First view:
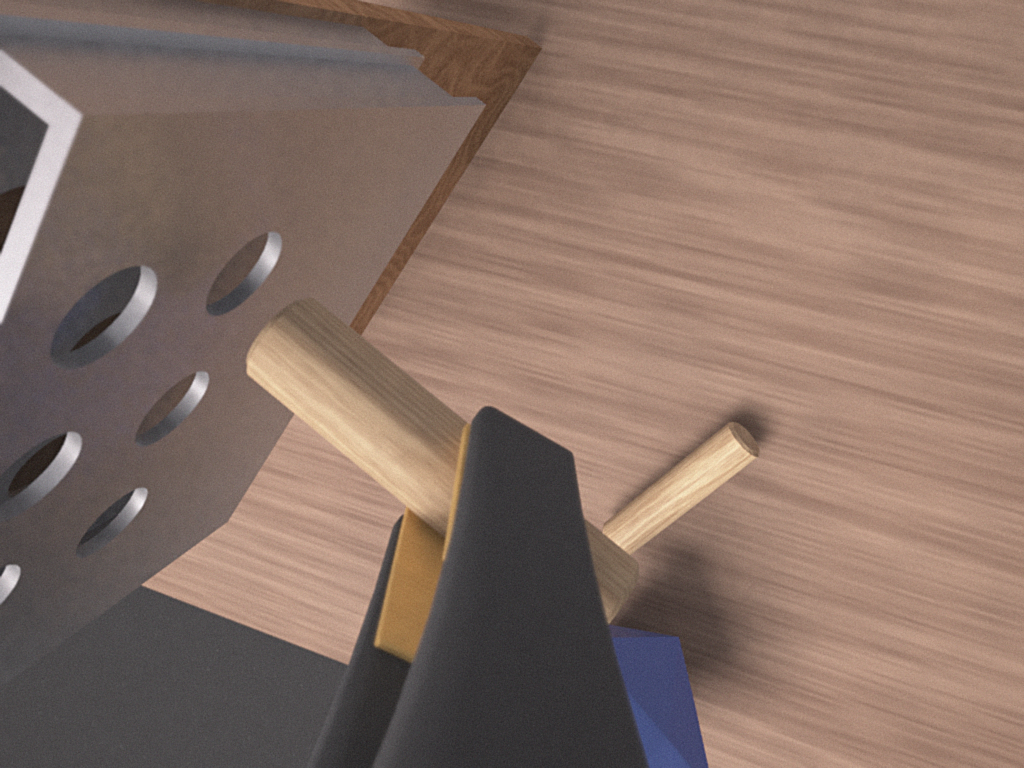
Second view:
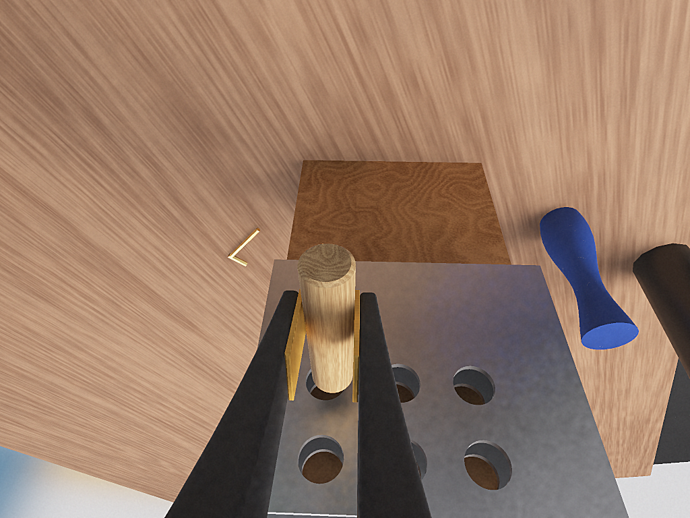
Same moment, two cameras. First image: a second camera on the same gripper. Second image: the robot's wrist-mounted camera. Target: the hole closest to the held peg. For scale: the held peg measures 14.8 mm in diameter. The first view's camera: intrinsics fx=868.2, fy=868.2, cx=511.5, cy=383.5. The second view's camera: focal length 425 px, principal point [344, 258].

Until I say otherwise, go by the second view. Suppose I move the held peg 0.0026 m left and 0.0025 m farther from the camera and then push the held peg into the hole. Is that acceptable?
Yes. It's already straight, so go ahead.

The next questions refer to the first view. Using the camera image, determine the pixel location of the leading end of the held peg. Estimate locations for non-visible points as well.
[277, 333]

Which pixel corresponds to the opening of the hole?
[244, 274]

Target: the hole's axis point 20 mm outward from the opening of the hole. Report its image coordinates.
[348, 358]

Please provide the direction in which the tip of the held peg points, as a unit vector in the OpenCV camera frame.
[-0.78, -0.63, 0.06]

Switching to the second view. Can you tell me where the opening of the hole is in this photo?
[326, 380]

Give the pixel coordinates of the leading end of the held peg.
[332, 374]

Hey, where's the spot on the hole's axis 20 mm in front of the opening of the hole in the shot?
[323, 354]

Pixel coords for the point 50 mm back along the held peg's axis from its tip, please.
[328, 292]

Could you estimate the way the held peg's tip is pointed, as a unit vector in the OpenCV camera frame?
[0.00, 0.66, 0.75]

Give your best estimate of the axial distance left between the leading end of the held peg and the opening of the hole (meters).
0.0096 m

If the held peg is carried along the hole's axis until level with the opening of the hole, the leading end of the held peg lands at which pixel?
[333, 386]

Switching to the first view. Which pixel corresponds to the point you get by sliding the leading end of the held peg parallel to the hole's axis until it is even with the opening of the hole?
[228, 292]
